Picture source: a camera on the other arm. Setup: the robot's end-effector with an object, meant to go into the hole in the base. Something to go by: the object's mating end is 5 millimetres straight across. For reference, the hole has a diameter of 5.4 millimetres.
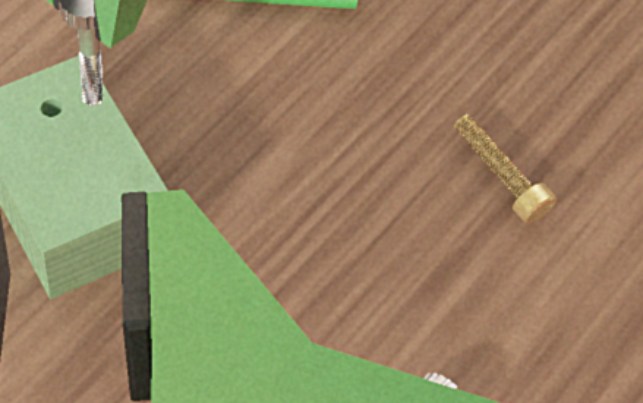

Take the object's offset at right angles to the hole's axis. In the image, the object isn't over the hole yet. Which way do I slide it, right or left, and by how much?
Left, 10.1 mm

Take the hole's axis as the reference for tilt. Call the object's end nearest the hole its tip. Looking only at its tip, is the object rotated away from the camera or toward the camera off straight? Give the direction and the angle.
Toward the camera, 6°

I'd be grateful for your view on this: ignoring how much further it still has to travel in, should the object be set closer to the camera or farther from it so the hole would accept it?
farther

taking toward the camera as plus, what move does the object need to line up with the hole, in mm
-2.0 mm

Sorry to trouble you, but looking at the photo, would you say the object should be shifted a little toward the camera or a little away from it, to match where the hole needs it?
away
